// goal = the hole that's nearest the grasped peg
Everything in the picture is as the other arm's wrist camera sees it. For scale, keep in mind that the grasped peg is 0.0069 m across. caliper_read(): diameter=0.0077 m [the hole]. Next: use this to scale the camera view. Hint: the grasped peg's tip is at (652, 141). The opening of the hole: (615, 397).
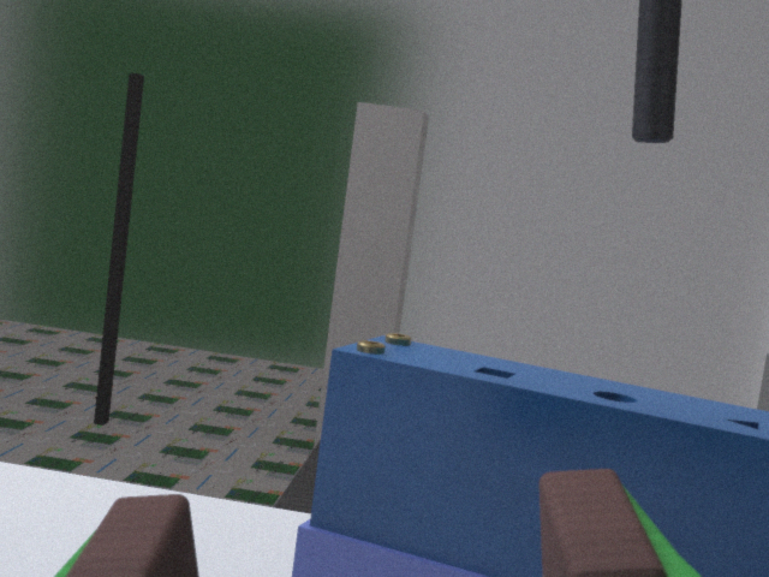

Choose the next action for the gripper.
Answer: Swing the grasped peg's back end 6 deg right and 8 deg away from the camera, pivoting on its lower end. Move the grasped peg 0.7 mm right and 1.1 mm toward the camera. Then guide it straight in.
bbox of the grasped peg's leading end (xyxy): [636, 140, 668, 142]
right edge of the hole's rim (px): (637, 400)
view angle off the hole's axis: 79 deg
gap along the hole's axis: 44.8 mm
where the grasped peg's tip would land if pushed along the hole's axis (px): (611, 395)
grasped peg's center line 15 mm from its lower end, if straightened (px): (666, 53)
